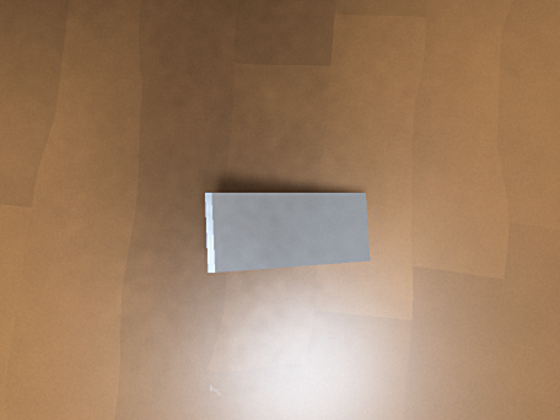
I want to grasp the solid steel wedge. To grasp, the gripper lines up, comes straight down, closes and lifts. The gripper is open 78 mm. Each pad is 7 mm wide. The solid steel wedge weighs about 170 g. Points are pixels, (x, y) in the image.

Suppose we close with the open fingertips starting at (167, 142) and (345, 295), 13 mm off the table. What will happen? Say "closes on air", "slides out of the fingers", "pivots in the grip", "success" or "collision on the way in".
slides out of the fingers
